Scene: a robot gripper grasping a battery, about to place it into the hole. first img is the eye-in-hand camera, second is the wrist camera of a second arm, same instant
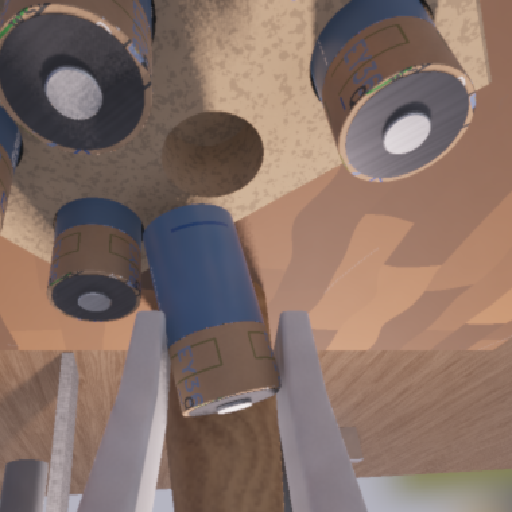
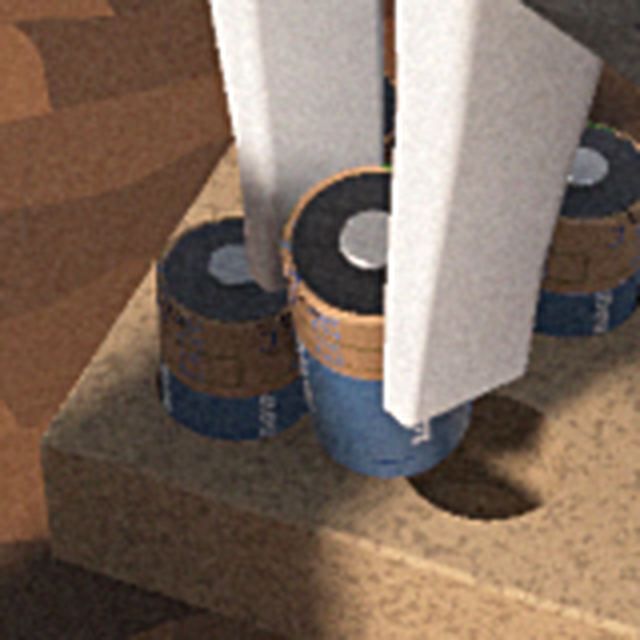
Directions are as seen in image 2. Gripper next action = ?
Tilt the battery's rear end 4 degrees right and 15 degrees away from the camera, pivoting on its tip. Shift the battery 16 mm right and 2 mm away from the camera. Then push it straight in.
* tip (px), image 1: [188, 230]
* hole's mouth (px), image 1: [213, 158]
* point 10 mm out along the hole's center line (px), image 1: [216, 184]
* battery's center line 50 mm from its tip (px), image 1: [233, 403]
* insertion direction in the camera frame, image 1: [-0.09, -0.85, 0.51]
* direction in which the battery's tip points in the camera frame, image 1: [-0.25, -0.92, 0.30]
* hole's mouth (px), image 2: [483, 455]
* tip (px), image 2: [390, 405]
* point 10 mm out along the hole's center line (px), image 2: [487, 414]
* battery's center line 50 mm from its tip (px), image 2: [373, 241]
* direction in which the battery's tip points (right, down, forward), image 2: [0.12, 0.45, 0.88]
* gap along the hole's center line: 13 mm
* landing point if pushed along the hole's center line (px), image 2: [386, 457]
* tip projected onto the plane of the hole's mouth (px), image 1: [186, 198]
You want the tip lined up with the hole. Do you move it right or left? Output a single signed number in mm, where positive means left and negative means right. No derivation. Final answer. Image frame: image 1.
-9
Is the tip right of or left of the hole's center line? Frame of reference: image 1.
left
